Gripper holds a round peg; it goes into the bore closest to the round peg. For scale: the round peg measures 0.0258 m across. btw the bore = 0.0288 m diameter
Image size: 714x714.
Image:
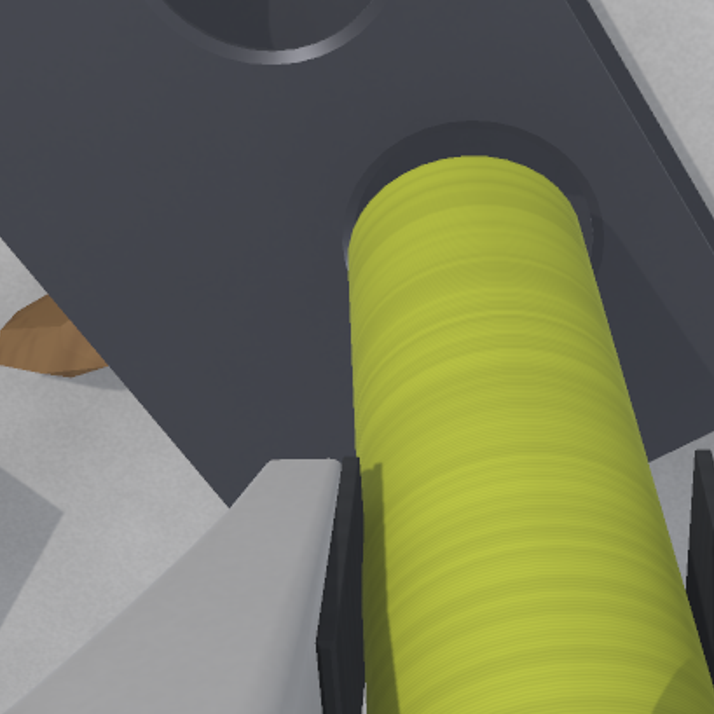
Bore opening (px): (473, 242)
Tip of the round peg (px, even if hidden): (465, 249)
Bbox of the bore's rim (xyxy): [353, 132, 592, 344]
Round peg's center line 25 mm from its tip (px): (490, 402)
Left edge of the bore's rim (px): (353, 240)
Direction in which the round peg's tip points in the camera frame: [-0.12, -0.56, 0.82]
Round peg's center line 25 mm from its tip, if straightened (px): (462, 370)
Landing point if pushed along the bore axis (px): (466, 203)
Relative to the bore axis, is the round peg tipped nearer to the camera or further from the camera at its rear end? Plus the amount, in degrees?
9° further
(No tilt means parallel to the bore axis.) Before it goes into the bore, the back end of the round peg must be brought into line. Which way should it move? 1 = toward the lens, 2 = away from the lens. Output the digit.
1
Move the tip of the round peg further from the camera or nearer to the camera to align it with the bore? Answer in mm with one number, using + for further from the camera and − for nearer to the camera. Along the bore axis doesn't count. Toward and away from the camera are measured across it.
+5.1
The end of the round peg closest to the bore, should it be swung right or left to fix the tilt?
It should be swung right.
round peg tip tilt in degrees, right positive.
-6
